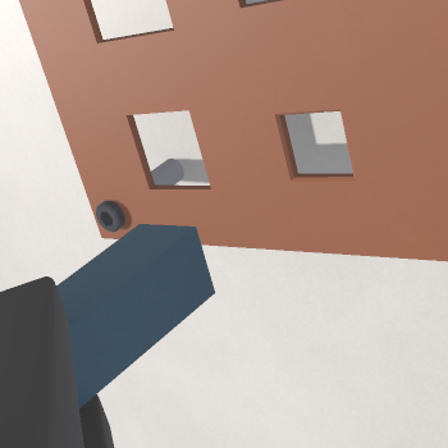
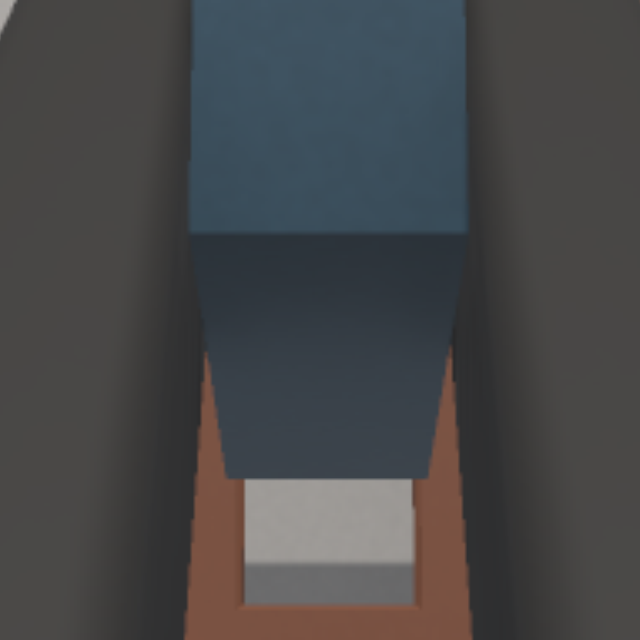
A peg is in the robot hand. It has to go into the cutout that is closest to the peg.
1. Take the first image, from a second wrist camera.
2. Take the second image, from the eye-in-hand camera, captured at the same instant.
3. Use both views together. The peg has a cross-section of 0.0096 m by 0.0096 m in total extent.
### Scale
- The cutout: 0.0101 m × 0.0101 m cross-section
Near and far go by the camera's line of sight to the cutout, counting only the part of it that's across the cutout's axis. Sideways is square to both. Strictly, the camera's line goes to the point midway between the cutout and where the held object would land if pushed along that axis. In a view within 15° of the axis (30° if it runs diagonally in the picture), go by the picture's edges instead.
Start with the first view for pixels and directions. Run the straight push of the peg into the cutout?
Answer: Yes. It's lined up and straight, so push it straight in.

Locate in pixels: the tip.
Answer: (177, 257)

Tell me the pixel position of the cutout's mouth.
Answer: (314, 146)

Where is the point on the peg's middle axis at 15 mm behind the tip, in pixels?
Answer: (101, 318)

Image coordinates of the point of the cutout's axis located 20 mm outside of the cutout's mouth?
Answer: (234, 211)

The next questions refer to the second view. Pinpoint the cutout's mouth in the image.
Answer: (328, 517)

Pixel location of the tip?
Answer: (326, 381)

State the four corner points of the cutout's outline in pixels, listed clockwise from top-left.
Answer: (244, 434), (413, 434), (414, 603), (242, 603)

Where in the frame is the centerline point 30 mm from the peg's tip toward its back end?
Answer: (328, 185)

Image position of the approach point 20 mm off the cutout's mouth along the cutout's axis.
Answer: (328, 440)

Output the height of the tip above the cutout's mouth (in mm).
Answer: 32.7 mm

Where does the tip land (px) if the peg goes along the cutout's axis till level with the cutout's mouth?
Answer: (327, 518)

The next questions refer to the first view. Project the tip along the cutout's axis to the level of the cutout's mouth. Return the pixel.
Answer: (314, 147)

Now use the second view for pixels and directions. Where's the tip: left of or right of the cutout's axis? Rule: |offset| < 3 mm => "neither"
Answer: neither

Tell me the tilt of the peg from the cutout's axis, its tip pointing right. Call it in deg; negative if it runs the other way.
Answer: 0
